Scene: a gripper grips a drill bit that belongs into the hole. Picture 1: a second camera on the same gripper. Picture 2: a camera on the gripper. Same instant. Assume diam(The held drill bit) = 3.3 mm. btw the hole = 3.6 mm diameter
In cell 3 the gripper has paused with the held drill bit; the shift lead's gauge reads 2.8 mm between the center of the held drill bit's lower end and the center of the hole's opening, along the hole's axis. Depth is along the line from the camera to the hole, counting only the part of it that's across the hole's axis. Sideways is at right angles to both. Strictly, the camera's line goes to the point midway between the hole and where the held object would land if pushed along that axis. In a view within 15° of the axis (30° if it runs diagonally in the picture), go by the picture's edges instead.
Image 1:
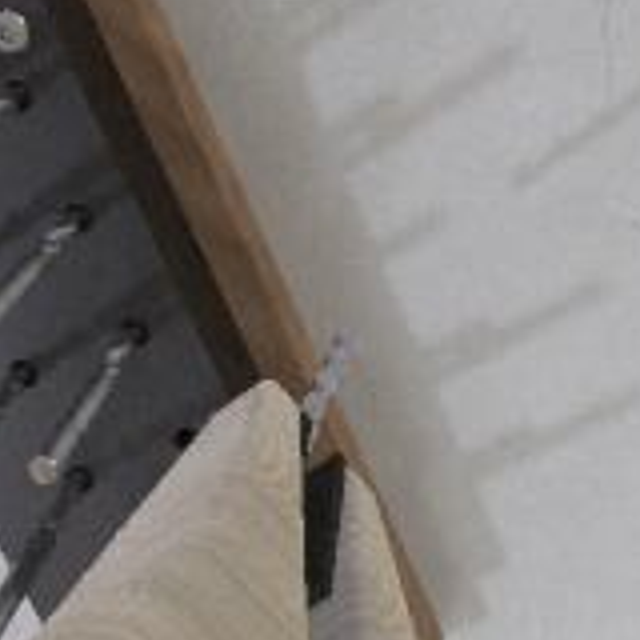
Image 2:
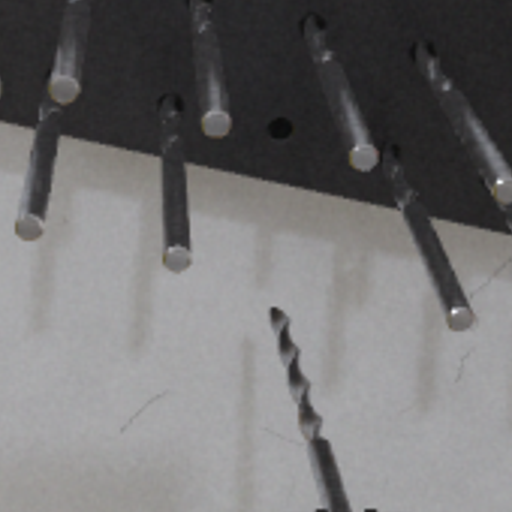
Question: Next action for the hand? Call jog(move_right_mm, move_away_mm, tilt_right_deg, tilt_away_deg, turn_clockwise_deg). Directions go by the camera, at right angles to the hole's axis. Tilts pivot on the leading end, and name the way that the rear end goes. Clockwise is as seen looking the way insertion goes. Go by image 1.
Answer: jog(-15.3, 25.3, 4, 0, 0)
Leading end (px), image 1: x=351, y=335
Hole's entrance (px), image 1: x=187, y=441
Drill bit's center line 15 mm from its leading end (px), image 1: x=331, y=373
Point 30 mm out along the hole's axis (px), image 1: x=140, y=539
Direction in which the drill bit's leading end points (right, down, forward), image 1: [0.11, -0.40, 0.91]
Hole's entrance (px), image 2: x=280, y=130
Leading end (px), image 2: x=278, y=313
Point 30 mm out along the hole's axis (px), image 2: x=305, y=228
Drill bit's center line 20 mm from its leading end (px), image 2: x=301, y=389
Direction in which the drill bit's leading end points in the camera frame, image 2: [-0.10, -0.23, 0.97]
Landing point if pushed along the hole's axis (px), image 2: x=276, y=303
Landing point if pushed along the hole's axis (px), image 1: x=353, y=328

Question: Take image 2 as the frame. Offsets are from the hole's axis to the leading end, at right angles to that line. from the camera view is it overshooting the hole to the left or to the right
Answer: to the left

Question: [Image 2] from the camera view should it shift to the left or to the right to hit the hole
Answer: to the right
